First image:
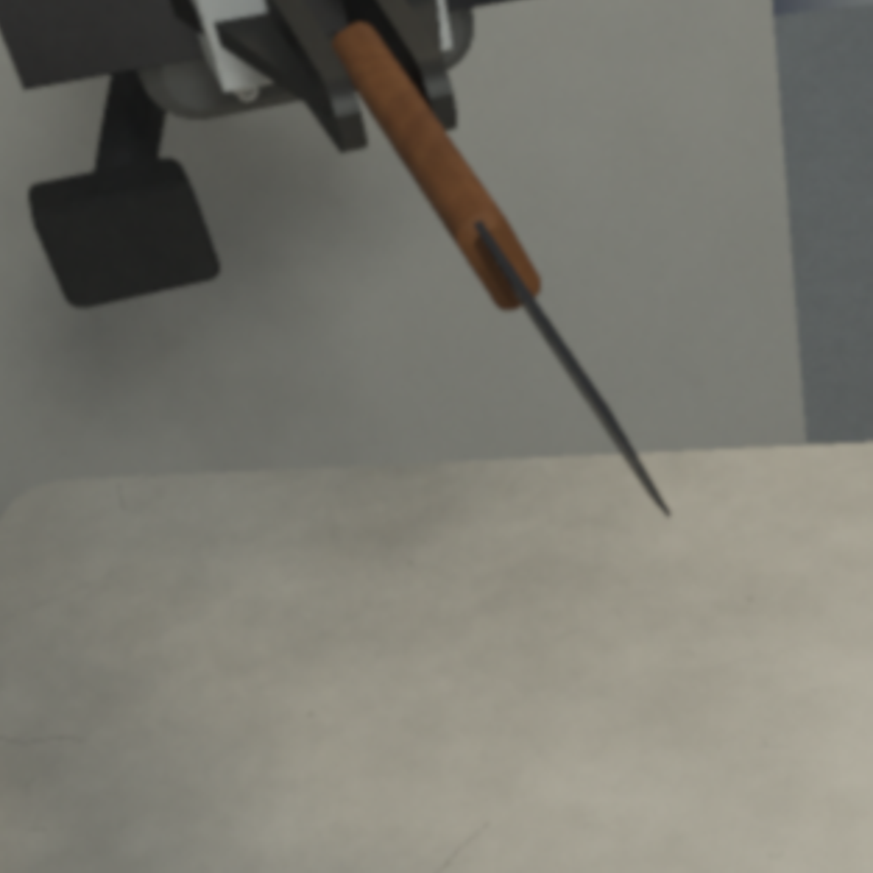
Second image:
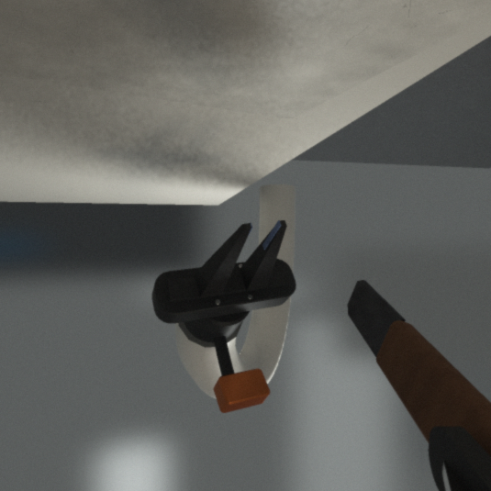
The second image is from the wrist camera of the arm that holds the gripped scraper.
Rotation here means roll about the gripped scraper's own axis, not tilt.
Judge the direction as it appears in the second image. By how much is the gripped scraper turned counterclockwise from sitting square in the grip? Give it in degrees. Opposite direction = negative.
-20
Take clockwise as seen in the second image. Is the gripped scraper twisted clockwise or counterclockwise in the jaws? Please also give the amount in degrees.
20° clockwise
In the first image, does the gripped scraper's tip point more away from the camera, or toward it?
toward
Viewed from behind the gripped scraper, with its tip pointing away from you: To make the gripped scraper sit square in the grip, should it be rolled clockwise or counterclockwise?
counterclockwise
